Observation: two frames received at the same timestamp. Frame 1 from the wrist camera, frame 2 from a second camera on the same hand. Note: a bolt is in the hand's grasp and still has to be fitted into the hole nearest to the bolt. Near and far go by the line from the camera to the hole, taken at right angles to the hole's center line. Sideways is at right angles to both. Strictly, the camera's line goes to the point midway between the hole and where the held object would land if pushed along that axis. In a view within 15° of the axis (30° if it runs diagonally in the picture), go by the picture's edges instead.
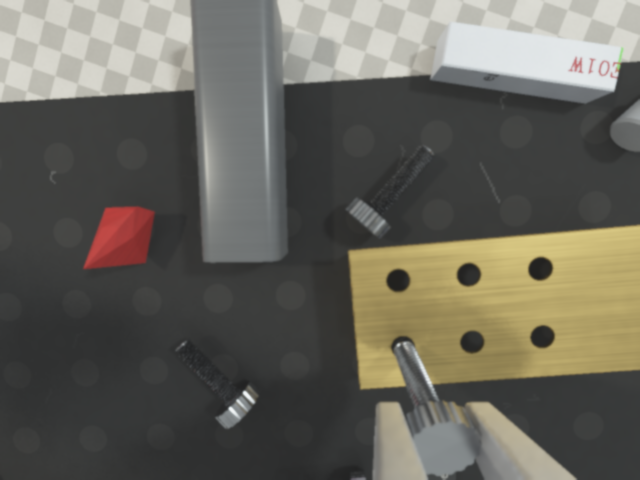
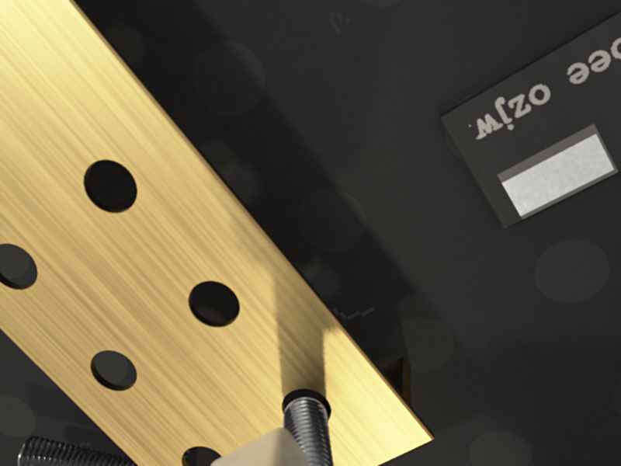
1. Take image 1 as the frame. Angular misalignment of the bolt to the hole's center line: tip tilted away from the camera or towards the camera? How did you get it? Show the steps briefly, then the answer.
If it were straight, the bolt would be seen about 27° from end-on
It's seen about 41° from end-on
Its back end leans 41 - 27 = 14° away from the camera, so its tip points towards the camera
Answer: Towards
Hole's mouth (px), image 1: [403, 347]
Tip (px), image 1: [404, 350]
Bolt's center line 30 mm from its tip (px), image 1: [432, 421]
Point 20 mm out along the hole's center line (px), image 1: [418, 374]
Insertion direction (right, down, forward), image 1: [0.03, -0.09, 1.00]
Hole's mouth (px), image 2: [306, 409]
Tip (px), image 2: [305, 416]
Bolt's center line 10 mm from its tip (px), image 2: [307, 449]
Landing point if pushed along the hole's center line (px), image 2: [307, 408]
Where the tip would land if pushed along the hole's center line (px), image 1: [403, 347]
